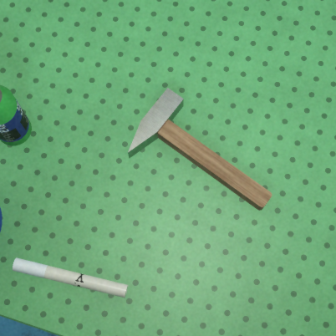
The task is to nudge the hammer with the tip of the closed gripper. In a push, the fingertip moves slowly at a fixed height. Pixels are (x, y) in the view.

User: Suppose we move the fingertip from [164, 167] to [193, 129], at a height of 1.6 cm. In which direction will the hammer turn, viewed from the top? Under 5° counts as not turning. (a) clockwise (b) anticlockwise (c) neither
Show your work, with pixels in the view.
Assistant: In the view, it goes mostly up.
The center of mass is at [162, 124].
The push's line passes right of the center of mass.
Pushing up, right of the center of mass, turns it counterclockwise.
Answer: b
